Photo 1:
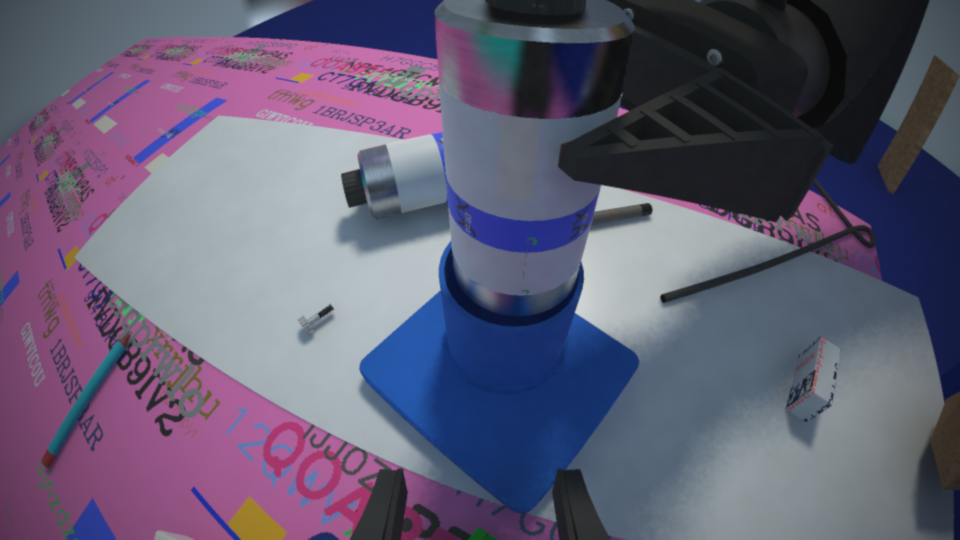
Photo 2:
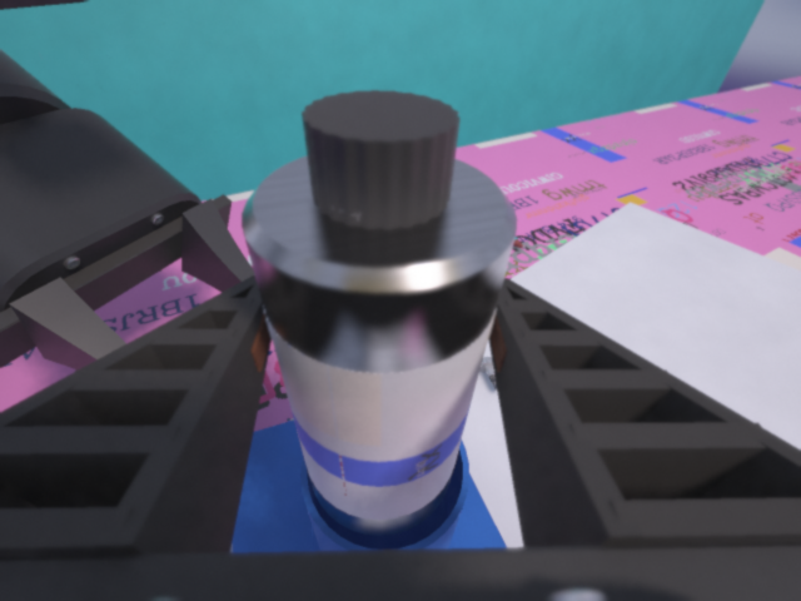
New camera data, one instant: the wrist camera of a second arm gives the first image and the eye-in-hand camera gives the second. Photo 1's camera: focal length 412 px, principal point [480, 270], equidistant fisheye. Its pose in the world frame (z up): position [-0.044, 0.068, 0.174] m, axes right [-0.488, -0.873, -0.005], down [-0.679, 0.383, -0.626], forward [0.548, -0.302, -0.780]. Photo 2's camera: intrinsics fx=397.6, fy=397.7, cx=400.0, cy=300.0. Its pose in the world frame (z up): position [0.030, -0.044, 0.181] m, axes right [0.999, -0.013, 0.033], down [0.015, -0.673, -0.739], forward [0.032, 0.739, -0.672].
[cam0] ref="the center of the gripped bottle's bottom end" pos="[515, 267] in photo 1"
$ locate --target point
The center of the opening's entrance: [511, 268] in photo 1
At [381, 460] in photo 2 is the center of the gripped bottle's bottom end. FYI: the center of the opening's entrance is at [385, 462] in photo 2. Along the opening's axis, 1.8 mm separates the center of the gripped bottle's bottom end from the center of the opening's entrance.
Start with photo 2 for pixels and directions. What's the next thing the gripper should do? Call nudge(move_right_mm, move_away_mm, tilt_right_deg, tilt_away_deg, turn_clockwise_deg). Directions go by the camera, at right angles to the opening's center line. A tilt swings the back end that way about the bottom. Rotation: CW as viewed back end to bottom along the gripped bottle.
nudge(1.4, 0.4, 0, 0, 0)
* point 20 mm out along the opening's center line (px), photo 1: [515, 228]
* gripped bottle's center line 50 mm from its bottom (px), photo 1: [525, 147]
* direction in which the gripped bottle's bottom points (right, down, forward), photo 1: [0.01, 0.62, 0.78]
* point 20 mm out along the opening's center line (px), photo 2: [386, 428]
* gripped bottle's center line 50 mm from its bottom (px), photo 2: [381, 355]
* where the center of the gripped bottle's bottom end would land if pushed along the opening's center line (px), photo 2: [381, 463]
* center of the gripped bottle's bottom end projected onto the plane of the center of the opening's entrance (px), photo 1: [515, 270]
